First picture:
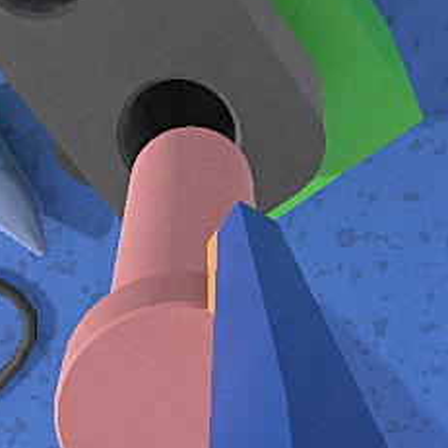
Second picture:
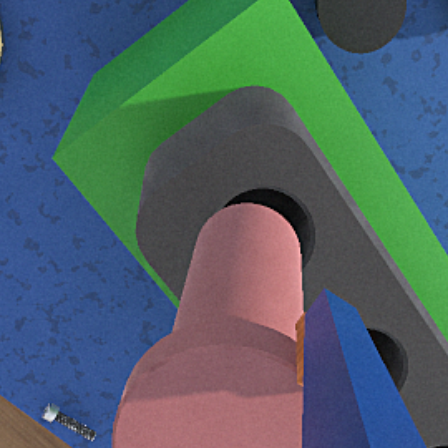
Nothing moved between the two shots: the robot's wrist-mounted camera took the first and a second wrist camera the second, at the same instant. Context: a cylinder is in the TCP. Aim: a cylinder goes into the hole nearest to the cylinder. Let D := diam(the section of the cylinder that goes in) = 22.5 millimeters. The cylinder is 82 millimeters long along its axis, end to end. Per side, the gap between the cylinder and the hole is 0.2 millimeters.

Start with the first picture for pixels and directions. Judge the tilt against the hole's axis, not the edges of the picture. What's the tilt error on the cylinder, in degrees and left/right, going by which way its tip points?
5° left

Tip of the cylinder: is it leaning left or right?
Left.

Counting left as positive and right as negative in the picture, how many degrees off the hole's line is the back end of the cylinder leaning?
-5°

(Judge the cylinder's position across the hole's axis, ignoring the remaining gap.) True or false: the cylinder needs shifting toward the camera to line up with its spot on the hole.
True

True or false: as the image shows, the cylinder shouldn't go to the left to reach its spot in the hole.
False

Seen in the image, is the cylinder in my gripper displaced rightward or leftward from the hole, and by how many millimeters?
Rightward, 5 mm

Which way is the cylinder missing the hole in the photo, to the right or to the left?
It's missing it to the right.
